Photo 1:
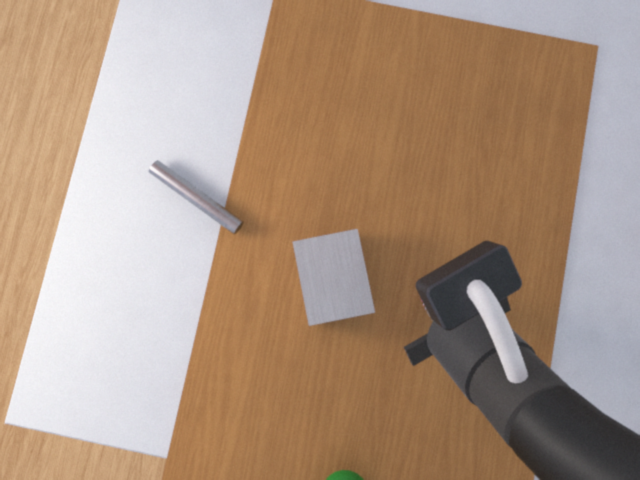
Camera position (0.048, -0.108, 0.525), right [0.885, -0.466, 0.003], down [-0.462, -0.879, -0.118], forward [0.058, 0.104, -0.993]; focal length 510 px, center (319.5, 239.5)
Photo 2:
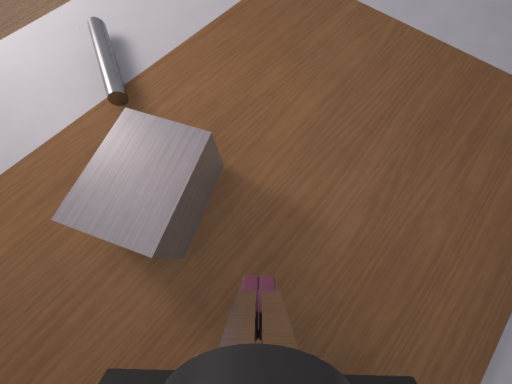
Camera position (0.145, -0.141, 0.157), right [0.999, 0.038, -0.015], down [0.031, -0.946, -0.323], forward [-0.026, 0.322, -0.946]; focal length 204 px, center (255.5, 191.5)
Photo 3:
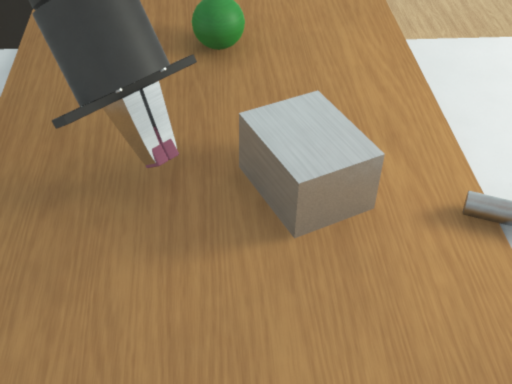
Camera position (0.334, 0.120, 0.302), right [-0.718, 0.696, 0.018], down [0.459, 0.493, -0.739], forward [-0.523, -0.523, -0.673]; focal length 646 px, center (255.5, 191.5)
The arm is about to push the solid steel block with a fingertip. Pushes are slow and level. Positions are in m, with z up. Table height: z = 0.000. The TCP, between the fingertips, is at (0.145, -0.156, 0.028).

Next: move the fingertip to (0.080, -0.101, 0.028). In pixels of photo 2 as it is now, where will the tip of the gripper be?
(164, 194)

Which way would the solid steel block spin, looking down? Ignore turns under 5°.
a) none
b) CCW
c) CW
a
